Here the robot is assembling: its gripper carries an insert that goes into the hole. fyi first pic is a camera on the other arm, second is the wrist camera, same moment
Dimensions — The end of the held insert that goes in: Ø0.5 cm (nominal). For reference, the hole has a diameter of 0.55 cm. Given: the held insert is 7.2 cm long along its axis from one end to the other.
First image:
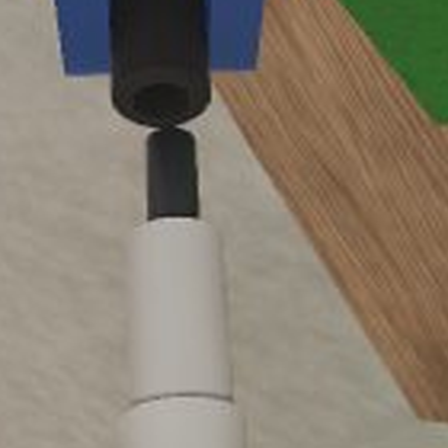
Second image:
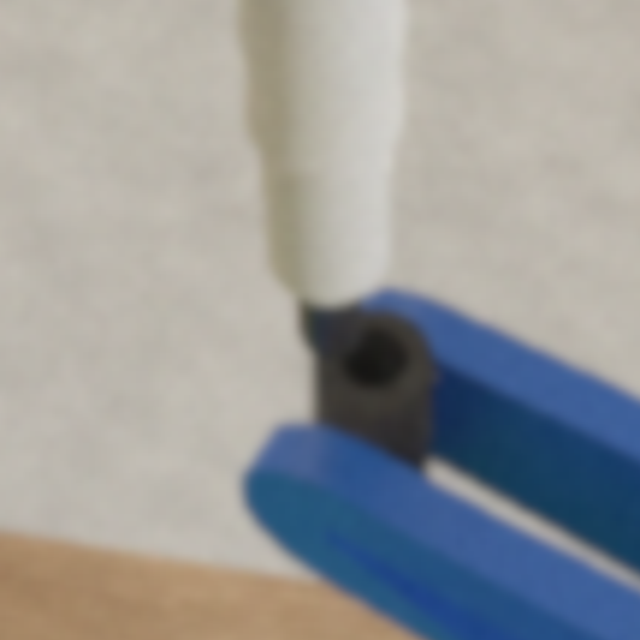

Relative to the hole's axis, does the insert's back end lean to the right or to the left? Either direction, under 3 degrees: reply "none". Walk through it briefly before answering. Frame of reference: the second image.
Tip at [329, 330]
30 mm back along its center line: [322, 99]
If it were straight, that would be at [324, 96]
The difference has a component of 1.6 px to the left
At about 15.16 px/mm, that's 1.6 / 15.16 = 0.1 mm
Its back end leans asin(0.1 / 30) = 0° that way
Answer: none
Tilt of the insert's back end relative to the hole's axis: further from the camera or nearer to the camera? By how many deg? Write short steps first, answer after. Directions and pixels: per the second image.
Tip at [329, 330]
30 mm back along its center line: [322, 99]
If it were straight, that would be at [324, 96]
The difference has a component of 2.4 px nearer to the camera
At about 12.35 px/mm, that's 2.4 / 12.35 = 0.2 mm
Its back end leans asin(0.2 / 30) = 0° that way
Answer: 0 degrees
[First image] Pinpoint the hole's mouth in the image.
[161, 101]
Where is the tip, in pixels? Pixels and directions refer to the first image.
[170, 140]
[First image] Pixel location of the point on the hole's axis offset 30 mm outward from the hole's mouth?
[170, 394]
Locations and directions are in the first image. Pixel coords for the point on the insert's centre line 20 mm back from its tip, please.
[178, 327]
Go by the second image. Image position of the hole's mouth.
[372, 357]
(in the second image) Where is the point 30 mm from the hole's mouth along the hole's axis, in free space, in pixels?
[374, 130]
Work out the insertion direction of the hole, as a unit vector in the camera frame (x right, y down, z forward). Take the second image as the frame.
[0.03, 0.59, 0.80]
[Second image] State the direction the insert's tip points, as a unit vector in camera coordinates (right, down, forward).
[0.03, 0.59, 0.81]
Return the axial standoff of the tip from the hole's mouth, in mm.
2.3
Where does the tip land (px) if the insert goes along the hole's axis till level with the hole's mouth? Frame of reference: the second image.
[329, 346]
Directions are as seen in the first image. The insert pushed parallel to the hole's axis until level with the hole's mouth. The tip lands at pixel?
[169, 121]
